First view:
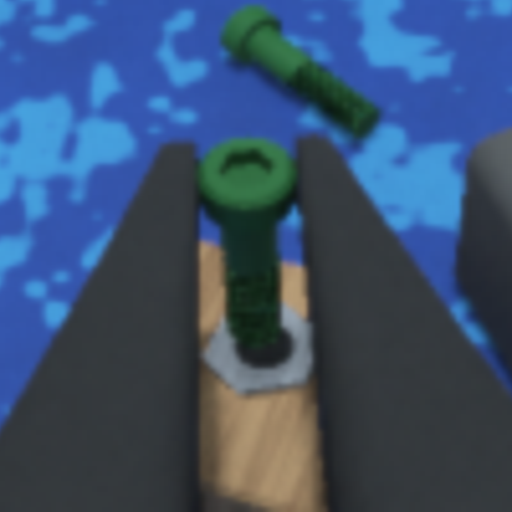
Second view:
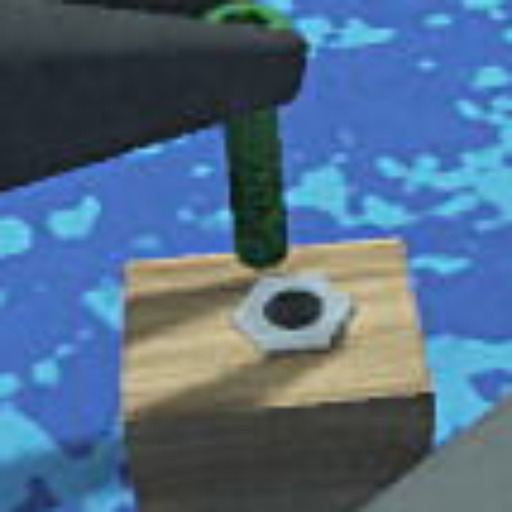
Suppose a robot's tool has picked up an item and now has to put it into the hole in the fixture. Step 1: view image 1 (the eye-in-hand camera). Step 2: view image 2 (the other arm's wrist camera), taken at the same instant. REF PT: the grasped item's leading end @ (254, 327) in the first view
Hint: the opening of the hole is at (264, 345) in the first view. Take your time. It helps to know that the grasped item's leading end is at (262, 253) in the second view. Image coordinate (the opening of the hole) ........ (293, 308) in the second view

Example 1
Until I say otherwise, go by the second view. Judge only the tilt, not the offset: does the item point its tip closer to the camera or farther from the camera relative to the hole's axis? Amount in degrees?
0°
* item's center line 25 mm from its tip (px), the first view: (247, 192)
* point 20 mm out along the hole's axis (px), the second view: (283, 165)
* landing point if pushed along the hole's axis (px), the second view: (267, 312)
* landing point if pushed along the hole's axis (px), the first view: (256, 366)
